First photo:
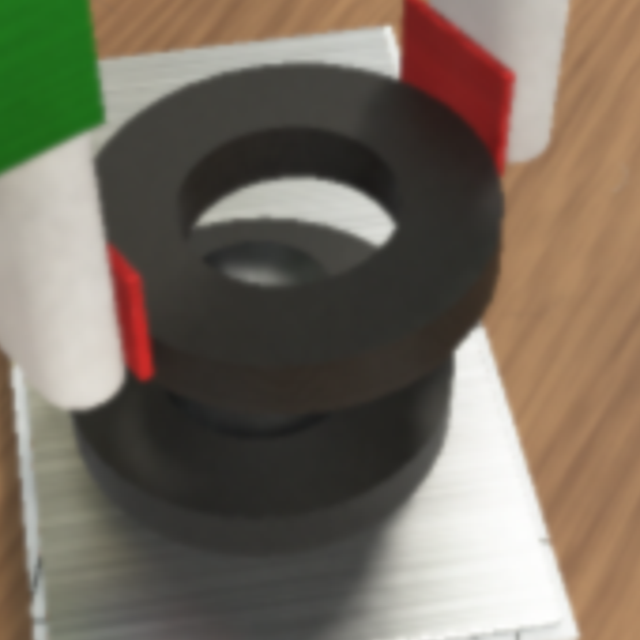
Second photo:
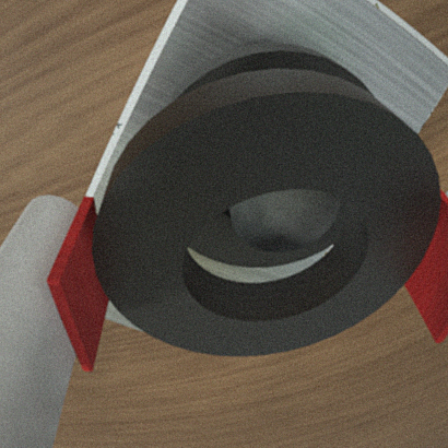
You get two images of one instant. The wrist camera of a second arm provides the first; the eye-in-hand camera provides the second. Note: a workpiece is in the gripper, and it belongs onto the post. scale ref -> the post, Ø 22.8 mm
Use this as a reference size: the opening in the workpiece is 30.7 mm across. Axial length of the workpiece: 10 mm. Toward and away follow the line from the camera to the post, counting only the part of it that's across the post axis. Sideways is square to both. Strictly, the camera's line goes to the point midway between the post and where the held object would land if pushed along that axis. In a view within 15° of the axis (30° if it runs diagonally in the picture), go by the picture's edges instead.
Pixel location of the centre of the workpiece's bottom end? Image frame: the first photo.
(291, 254)
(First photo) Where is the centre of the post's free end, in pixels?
(256, 298)
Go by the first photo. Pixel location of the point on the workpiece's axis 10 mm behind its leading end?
(287, 202)
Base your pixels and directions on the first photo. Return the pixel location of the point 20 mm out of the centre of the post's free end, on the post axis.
(252, 198)
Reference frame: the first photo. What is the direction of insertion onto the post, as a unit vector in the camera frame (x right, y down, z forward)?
[0.01, 0.60, 0.80]
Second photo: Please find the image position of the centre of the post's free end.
(287, 210)
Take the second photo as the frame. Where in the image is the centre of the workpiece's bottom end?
(268, 227)
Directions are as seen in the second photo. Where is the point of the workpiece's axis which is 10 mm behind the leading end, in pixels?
(279, 267)
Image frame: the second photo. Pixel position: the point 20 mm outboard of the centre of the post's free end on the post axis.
(312, 282)
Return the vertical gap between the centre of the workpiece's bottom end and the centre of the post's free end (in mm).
7.1
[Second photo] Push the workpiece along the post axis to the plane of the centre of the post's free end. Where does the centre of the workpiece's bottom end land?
(262, 205)
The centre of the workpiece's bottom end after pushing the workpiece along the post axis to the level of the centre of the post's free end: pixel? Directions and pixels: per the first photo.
(292, 288)
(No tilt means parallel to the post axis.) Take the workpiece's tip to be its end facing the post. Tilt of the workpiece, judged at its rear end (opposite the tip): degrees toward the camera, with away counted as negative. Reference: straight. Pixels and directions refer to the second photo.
-3°
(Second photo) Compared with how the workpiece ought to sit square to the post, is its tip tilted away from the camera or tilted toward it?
Toward it
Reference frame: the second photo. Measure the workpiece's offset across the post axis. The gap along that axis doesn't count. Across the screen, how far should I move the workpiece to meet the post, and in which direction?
4.4 mm to the right
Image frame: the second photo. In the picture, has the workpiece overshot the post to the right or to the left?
It has overshot to the left.
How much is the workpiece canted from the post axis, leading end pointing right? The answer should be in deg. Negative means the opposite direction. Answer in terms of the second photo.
-1
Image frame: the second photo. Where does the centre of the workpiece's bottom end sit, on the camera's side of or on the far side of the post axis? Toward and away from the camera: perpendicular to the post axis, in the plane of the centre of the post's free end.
Camera's side
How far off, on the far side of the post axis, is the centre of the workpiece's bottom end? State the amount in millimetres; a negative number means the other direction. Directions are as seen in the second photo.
-3.3
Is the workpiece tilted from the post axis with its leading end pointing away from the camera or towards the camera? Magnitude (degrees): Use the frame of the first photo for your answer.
1° towards
